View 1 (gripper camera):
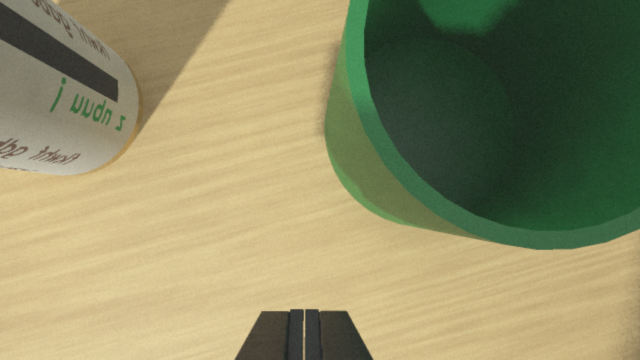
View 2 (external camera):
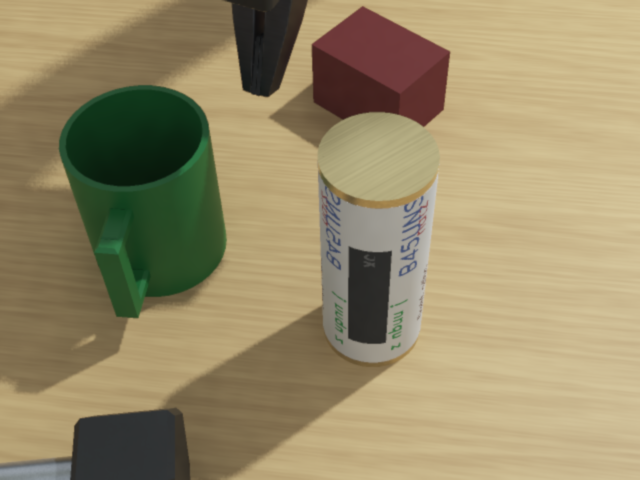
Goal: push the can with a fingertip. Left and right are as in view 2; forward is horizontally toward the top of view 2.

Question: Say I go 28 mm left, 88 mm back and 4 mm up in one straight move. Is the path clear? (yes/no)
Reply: yes
